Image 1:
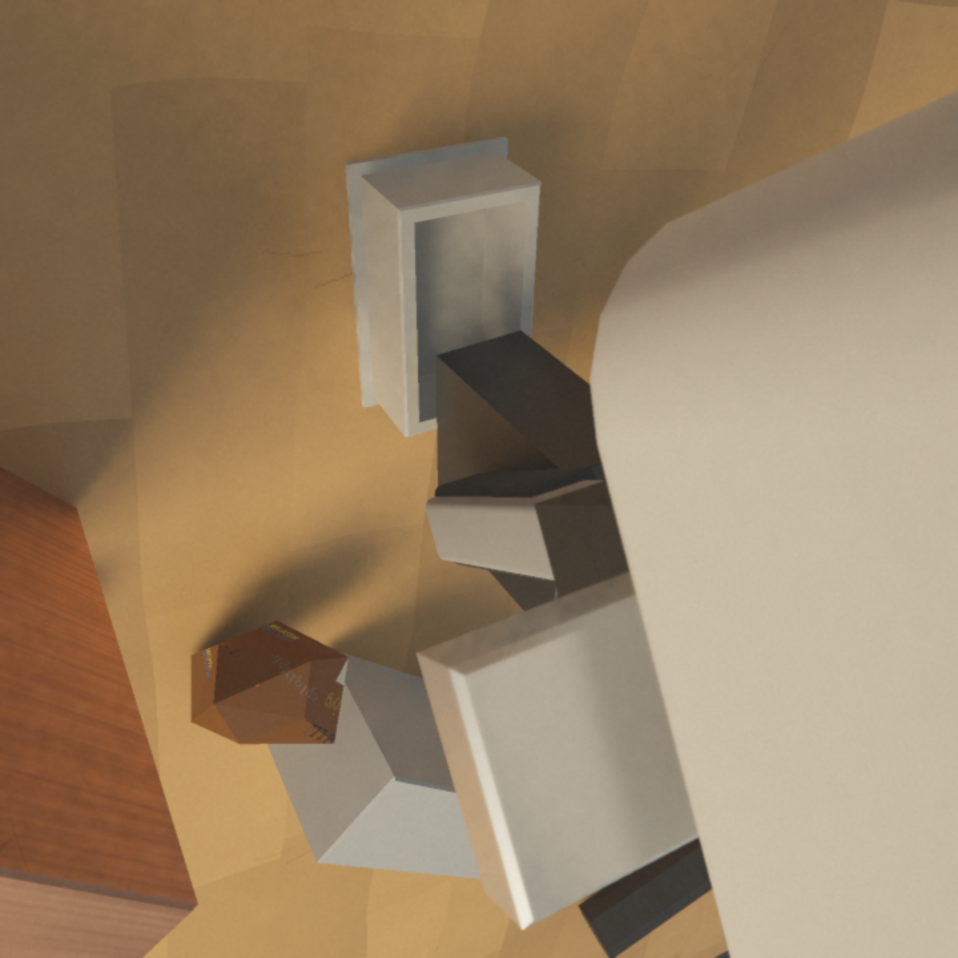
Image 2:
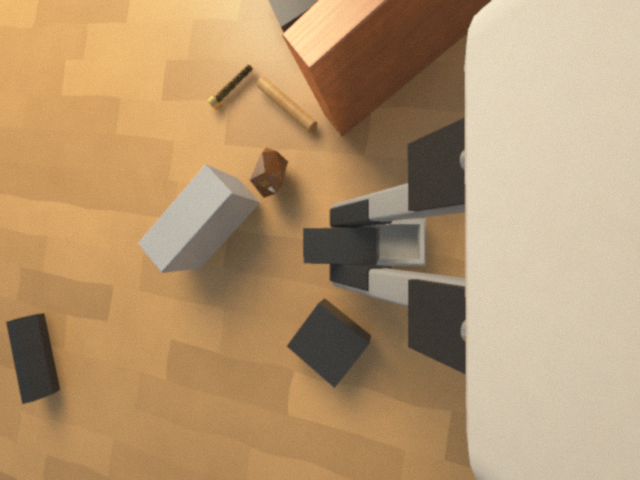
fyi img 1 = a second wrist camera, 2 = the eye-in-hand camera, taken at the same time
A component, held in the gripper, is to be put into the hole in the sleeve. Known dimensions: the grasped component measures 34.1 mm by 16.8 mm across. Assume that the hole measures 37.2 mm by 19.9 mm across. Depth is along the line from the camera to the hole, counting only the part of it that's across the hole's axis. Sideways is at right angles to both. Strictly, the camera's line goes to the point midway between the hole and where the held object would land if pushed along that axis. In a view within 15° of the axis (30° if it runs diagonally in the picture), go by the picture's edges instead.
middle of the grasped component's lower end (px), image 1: (477, 424)
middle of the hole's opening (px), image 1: (470, 317)
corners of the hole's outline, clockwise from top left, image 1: (414, 222), (527, 200), (517, 395), (419, 422)
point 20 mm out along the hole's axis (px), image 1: (530, 374)
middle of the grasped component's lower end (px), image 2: (349, 242)
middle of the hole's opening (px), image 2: (385, 241)
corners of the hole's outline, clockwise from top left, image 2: (353, 224), (420, 223), (420, 259), (353, 258)
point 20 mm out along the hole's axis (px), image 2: (384, 241)
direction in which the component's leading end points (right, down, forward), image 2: [0.23, -0.04, 0.97]
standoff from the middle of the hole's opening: 2.7 mm
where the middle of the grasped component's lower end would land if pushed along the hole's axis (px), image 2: (350, 242)
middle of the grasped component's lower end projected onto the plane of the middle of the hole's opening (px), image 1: (470, 417)

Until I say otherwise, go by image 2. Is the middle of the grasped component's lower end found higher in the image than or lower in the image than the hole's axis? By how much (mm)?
lower, 0.2 mm

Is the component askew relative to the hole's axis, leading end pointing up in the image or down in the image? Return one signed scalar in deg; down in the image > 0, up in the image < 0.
-3

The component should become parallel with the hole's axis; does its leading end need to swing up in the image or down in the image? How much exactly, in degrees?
down, 3 deg
